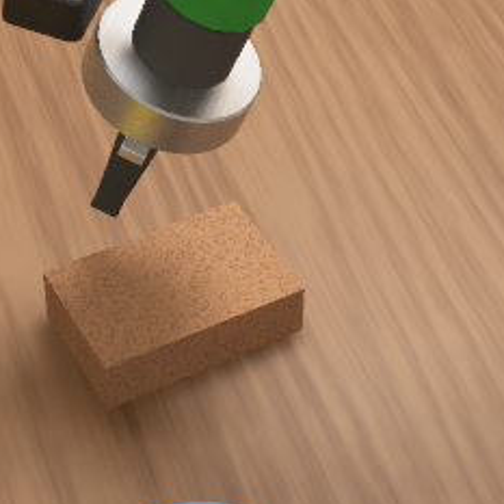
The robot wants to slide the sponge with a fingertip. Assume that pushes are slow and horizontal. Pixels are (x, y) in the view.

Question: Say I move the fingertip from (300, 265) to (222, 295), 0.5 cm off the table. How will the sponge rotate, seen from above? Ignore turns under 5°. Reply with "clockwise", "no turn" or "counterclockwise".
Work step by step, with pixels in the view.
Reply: In the view, it goes mostly left.
The center of mass is at (173, 301). Projected to the push's height, it's at (173, 314).
The push's line passes through the center of mass.
Pushing left, through the center of mass, slides it with almost no turn.
Answer: no turn
